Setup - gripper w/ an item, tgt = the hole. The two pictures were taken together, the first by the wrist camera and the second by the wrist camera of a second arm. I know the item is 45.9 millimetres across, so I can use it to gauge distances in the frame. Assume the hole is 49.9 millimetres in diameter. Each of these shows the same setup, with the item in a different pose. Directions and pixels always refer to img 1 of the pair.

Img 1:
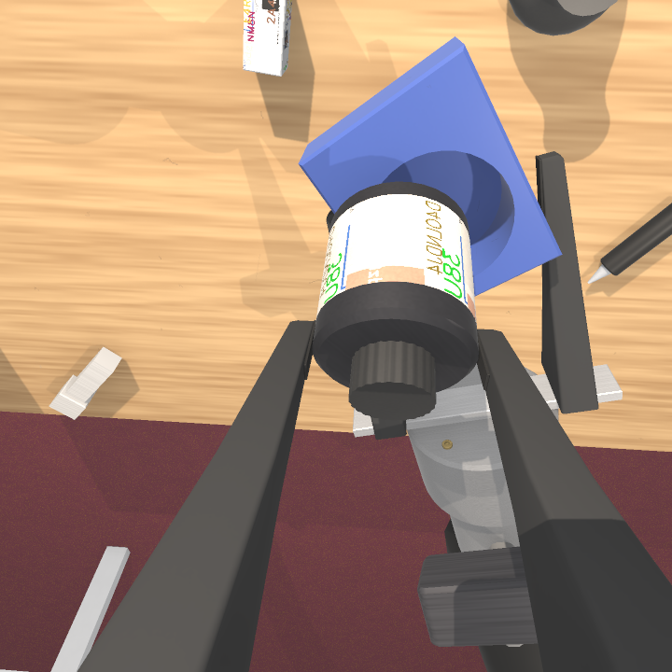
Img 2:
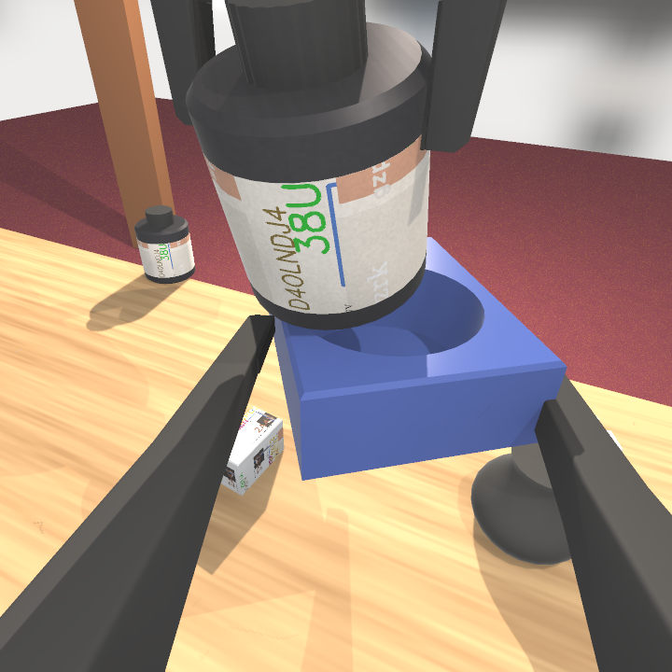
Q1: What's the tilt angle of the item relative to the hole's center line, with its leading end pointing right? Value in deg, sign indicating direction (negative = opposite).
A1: 5

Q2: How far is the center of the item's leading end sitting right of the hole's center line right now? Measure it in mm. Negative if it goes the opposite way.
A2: -14.1

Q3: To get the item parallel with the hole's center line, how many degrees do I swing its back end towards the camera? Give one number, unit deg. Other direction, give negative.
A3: 18

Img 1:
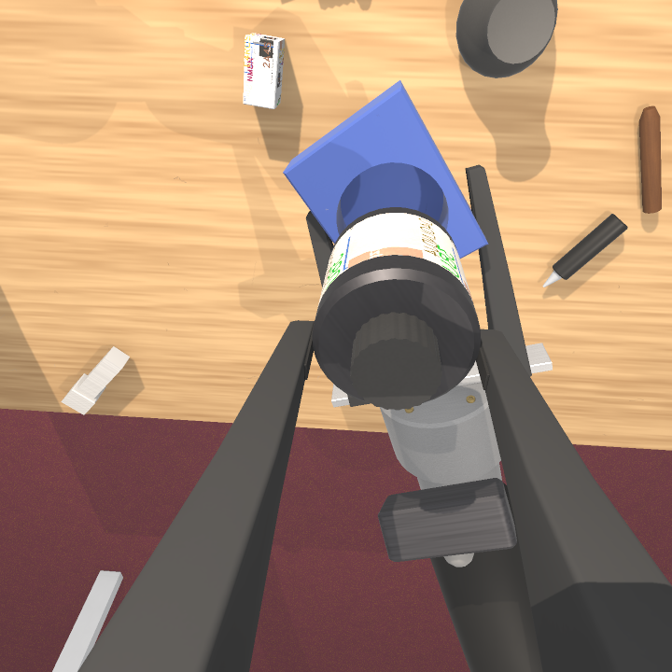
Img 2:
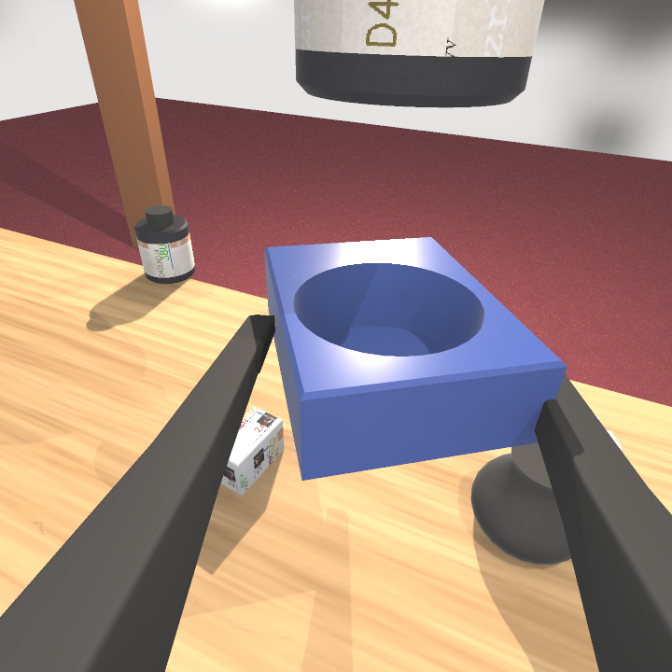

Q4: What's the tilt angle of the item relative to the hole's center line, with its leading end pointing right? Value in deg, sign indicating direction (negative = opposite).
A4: 0

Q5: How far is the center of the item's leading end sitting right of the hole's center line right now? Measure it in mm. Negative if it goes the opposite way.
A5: 0.0

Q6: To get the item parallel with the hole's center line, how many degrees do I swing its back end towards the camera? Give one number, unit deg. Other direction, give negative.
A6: 0

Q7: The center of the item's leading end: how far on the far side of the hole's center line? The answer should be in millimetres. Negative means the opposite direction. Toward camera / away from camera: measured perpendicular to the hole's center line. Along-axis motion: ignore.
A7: 0.0

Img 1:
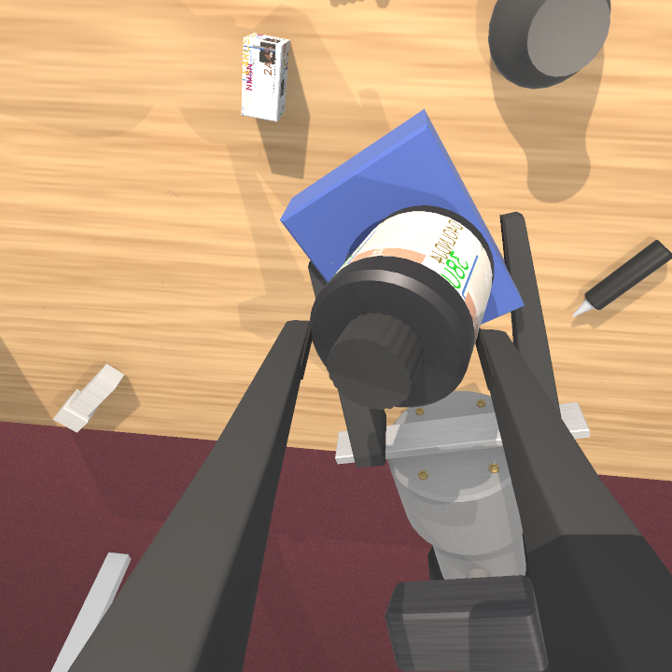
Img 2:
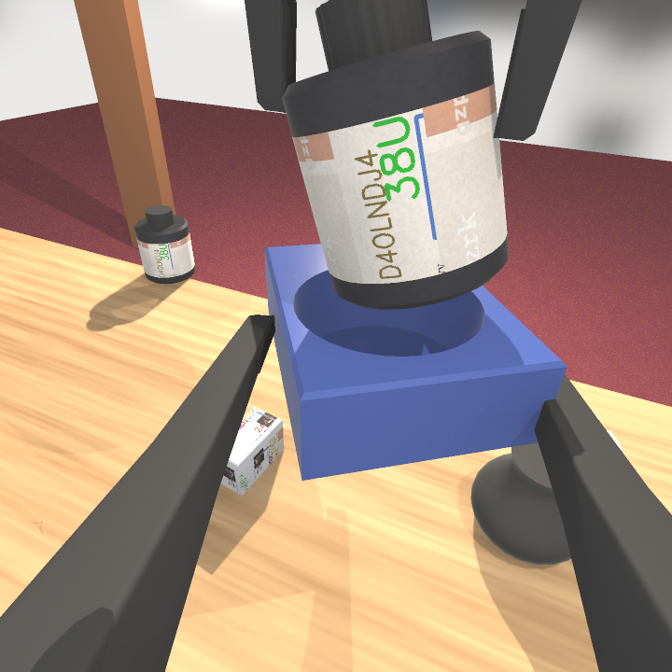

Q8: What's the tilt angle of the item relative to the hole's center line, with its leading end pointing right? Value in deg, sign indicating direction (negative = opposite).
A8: 16

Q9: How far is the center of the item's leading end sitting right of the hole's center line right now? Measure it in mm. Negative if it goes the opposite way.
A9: 6.6

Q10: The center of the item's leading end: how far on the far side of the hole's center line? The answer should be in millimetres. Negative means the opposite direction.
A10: -6.8
